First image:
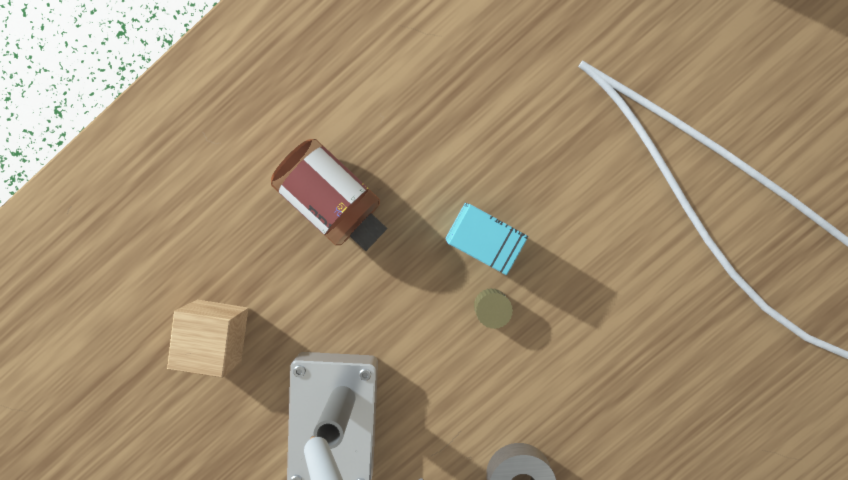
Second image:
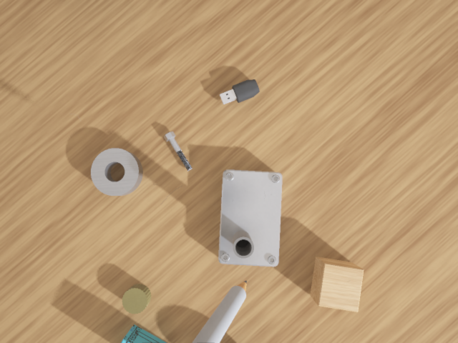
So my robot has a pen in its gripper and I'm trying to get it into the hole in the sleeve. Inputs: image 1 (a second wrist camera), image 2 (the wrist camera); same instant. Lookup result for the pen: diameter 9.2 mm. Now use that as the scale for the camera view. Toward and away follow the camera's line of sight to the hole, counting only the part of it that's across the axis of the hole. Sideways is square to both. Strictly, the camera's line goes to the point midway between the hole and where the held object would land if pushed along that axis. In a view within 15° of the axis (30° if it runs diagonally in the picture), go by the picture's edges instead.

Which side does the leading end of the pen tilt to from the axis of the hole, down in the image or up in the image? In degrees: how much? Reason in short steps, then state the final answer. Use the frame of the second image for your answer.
Leading end at (246, 281)
50 mm back along its center line: (218, 324)
If it were straight, that would be at (250, 307)
The difference has a component of 18.9 px down in the image
At about 2.28 px/mm, that's 18.9 / 2.28 = 8.3 mm
Its back end leans asin(8.3 / 50) = 10° that way, so its leading end points up in the image
Answer: 10 deg up
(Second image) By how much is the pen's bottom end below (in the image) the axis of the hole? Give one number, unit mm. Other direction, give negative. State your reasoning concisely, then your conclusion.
Leading end at (246, 281), hole at (243, 247)
Gap along the axis ≈ 32.8 mm
Pushed straight in, it lands at (244, 269)
Its miss has a component of 22.0 px down in the image
Scale that way ≈ 1.53 px/mm
Offset = 22.0 / 1.53 = 14.4 mm
Answer: 14.4
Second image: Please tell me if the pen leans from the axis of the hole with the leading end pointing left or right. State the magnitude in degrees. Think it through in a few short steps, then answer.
Leading end at (246, 281)
50 mm back along its center line: (218, 324)
If it were straight, that would be at (250, 307)
The difference has a component of 32.0 px left
At about 2.24 px/mm, that's 32.0 / 2.24 = 14.3 mm
Its back end leans asin(14.3 / 50) = 17° that way, so its leading end points right
Answer: 17 deg right
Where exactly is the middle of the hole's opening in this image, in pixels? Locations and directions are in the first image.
(328, 434)
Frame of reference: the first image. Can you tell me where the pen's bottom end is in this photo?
(312, 436)
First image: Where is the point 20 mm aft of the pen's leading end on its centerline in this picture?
(317, 451)
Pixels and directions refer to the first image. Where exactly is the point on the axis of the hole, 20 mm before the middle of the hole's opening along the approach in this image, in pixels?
(320, 455)
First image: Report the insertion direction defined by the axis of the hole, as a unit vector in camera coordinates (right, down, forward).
[0.00, -0.09, 1.00]
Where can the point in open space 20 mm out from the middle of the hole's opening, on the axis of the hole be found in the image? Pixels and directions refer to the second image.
(244, 252)
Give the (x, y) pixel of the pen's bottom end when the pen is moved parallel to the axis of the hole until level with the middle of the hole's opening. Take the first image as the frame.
(326, 405)
